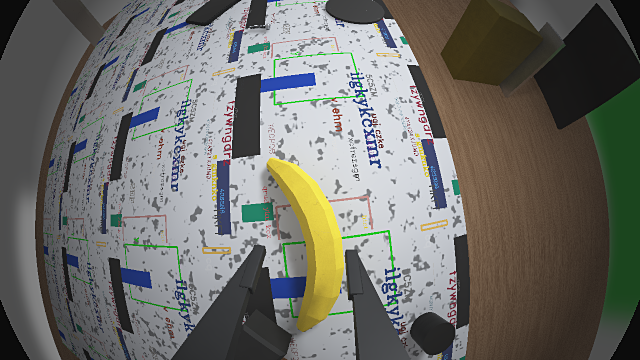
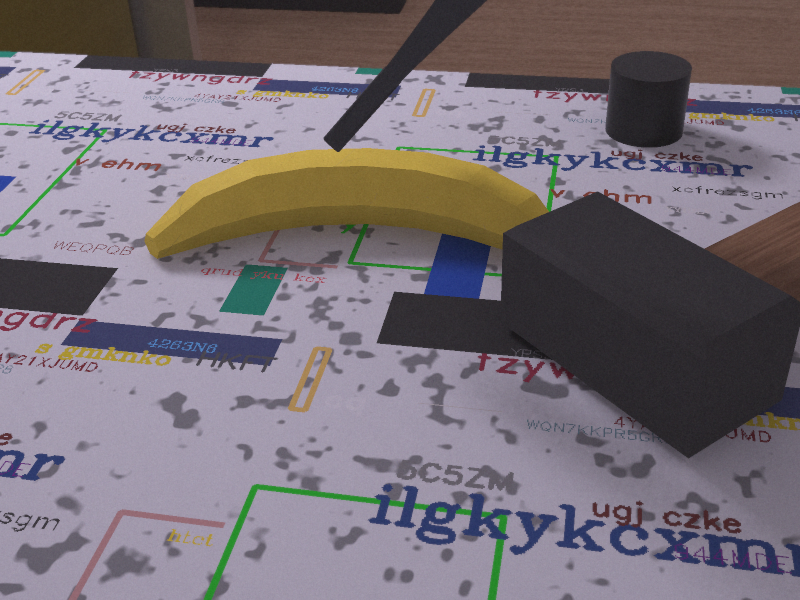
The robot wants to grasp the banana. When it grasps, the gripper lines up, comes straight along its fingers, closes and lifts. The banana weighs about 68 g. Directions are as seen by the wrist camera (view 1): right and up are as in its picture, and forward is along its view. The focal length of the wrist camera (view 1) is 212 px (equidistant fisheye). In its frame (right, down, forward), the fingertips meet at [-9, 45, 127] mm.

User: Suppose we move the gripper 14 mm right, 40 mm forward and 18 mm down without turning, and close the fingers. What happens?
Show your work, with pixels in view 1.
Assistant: Open fingertips: [295, 254] and [355, 256]
Their height above the table: 9 mm
Way in: clear.
The fingers overlap it by 23 mm from their tips.
Width at the pads: 29 mm
Once gripped, the pads press on it about 10° from head-on.
Weight: about 68 g
Center of mass: [313, 242]
The pads can hold that.
Answer: It's held firmly, and lifts cleanly.

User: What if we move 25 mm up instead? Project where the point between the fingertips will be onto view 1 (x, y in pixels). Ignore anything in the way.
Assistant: [304, 212]
